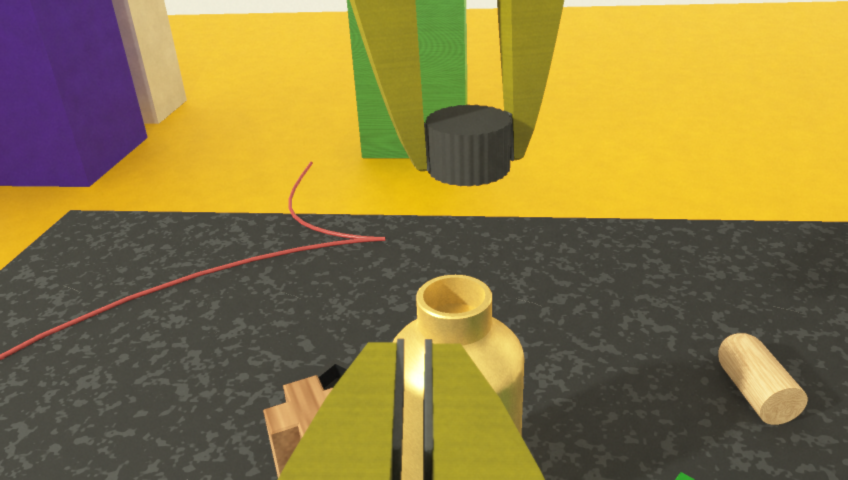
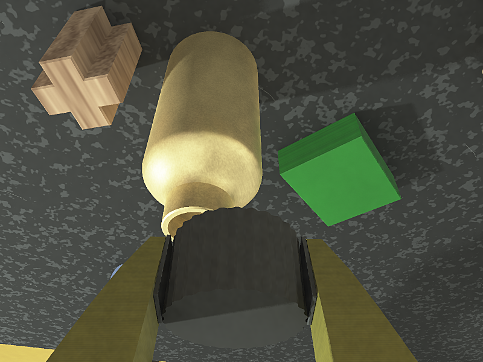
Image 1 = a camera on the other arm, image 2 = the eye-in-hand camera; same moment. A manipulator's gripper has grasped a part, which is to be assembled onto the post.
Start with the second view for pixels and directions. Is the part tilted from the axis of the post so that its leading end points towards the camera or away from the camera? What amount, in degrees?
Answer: 0 degrees
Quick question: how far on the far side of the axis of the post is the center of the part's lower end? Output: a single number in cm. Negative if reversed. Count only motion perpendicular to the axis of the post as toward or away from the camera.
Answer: -4.13
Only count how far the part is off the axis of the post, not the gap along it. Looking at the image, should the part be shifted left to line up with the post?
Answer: Yes
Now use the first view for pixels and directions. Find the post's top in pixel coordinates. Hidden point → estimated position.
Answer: [454, 294]
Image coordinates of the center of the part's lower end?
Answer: [468, 168]
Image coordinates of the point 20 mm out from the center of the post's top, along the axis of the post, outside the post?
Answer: [452, 250]
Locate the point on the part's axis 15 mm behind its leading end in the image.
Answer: [468, 134]
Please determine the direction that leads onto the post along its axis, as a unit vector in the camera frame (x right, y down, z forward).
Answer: [0.04, 0.86, 0.51]
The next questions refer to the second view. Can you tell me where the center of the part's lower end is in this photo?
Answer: [236, 246]
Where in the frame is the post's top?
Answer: [197, 230]
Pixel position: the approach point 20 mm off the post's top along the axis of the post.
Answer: [192, 273]
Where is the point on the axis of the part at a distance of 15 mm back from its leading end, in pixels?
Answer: [235, 297]
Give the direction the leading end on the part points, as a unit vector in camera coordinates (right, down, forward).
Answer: [0.00, -0.73, 0.68]
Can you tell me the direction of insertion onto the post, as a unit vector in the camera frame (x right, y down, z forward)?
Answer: [0.00, -0.73, 0.68]
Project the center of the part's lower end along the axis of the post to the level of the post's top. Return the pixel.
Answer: [237, 160]
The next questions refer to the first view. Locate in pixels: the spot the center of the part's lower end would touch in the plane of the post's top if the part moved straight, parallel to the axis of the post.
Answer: [469, 238]
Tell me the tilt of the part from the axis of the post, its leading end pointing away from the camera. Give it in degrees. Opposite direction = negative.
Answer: 0
